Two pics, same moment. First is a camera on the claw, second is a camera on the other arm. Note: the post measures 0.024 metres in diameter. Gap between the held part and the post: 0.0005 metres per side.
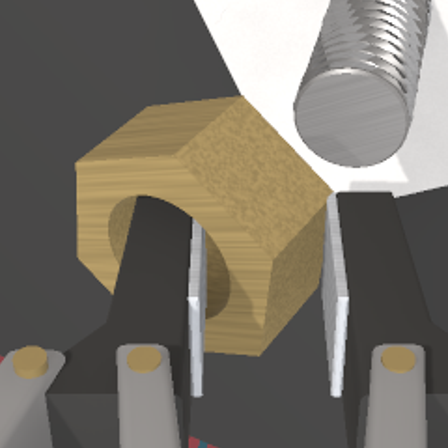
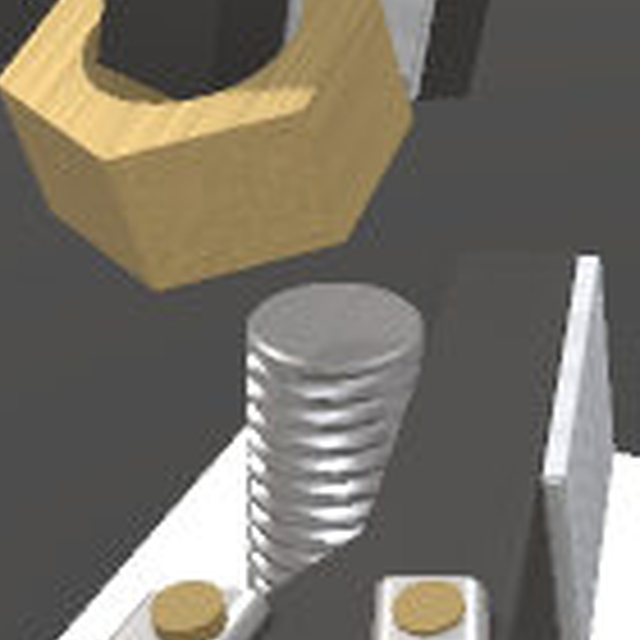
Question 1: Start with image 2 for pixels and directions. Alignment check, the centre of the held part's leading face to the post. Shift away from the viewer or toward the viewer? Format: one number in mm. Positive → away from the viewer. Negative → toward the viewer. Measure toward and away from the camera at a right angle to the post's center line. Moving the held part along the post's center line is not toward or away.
11.5

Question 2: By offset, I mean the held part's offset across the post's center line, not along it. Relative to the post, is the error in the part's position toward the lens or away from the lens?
Toward the lens

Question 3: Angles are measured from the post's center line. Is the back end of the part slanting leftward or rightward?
It slants leftward.

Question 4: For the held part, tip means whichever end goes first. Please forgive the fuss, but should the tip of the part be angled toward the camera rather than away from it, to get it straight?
Yes

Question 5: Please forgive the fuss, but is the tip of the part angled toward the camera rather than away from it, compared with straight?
No

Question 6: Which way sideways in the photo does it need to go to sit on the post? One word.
right

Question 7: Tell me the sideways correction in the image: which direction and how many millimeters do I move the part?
Right, 12.5 mm
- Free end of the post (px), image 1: (350, 121)
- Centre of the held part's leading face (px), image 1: (233, 195)
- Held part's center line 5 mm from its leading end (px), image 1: (218, 210)
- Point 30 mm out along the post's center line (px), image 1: (326, 211)
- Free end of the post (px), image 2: (336, 321)
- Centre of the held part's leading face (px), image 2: (235, 166)
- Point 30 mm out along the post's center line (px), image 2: (338, 116)
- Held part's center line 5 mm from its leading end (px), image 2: (224, 135)
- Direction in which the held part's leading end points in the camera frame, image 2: [0.08, 0.74, 0.67]
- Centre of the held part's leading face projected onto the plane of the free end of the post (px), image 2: (237, 367)
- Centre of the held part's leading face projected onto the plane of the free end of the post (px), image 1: (266, 113)

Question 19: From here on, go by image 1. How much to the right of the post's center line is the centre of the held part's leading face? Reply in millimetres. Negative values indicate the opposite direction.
-16.4

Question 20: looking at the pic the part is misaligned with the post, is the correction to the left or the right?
to the right

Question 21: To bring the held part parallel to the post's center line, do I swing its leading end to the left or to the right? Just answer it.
Left

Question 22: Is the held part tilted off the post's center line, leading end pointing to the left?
No
